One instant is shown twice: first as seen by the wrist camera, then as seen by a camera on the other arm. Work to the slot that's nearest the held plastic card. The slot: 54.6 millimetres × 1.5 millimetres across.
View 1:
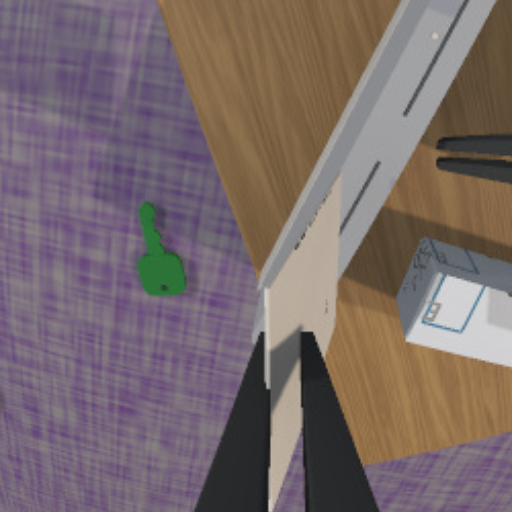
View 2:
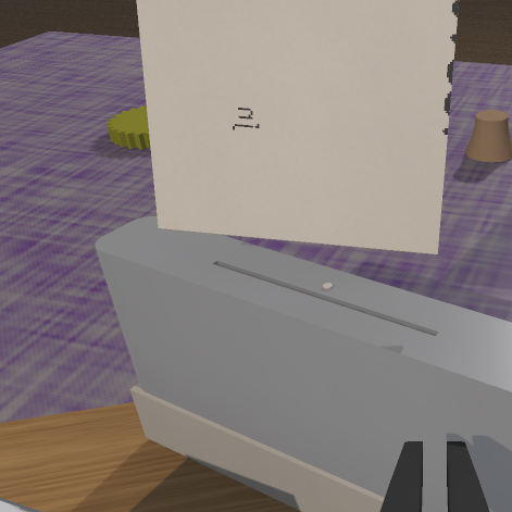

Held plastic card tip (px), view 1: [337, 252]
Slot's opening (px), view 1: [340, 230]
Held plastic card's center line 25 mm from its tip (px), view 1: [324, 284]
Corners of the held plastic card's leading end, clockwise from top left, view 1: [338, 175], [341, 175], [335, 321], [332, 321]
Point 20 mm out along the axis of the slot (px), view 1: [343, 256]
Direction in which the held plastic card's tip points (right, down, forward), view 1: [0.23, -0.35, 0.91]
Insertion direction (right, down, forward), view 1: [0.06, -0.43, 0.90]
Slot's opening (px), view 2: [317, 295]
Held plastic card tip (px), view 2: [298, 241]
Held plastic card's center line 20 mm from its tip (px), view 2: [297, 136]
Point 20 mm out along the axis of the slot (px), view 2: [306, 204]
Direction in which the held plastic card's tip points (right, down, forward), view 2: [-0.08, 0.90, 0.44]
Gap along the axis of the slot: 1.1 cm
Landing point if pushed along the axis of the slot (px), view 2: [304, 291]
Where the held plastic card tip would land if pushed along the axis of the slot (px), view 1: [336, 237]
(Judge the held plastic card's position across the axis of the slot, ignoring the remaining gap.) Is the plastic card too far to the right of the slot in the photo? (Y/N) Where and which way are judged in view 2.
N
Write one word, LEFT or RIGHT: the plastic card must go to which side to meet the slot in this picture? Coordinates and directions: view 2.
RIGHT
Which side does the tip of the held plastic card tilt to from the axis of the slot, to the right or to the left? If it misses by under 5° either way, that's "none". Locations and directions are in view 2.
Left
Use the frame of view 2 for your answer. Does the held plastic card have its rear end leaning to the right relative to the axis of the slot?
Yes
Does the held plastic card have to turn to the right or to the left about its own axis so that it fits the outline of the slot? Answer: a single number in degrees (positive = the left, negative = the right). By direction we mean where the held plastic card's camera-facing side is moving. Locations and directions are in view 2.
25
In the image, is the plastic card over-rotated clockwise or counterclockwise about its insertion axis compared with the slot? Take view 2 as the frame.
counterclockwise
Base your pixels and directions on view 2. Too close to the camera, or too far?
Too far.
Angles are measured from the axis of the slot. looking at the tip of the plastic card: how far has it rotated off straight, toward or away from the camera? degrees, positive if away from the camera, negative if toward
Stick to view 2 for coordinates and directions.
-8°
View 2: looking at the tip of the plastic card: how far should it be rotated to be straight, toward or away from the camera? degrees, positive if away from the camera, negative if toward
+8°
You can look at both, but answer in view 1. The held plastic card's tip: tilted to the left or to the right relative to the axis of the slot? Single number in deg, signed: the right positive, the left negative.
9
